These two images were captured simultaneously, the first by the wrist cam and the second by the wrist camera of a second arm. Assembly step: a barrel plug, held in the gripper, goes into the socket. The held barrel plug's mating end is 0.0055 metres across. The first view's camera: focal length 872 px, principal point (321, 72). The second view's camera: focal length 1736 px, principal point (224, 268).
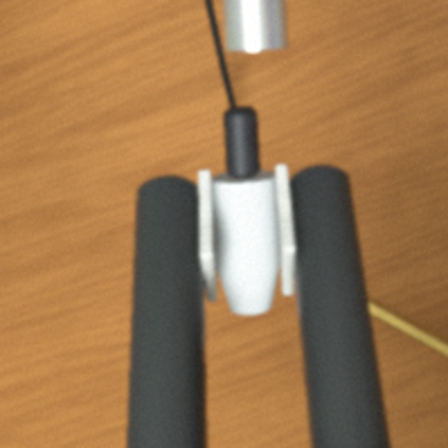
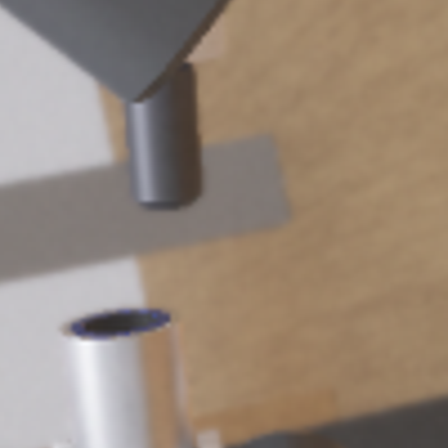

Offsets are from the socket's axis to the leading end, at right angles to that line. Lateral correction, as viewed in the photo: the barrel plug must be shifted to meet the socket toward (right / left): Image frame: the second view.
Left
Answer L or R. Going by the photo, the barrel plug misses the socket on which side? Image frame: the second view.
R
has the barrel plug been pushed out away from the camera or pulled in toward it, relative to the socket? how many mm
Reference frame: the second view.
pulled in toward the camera, 2.9 mm
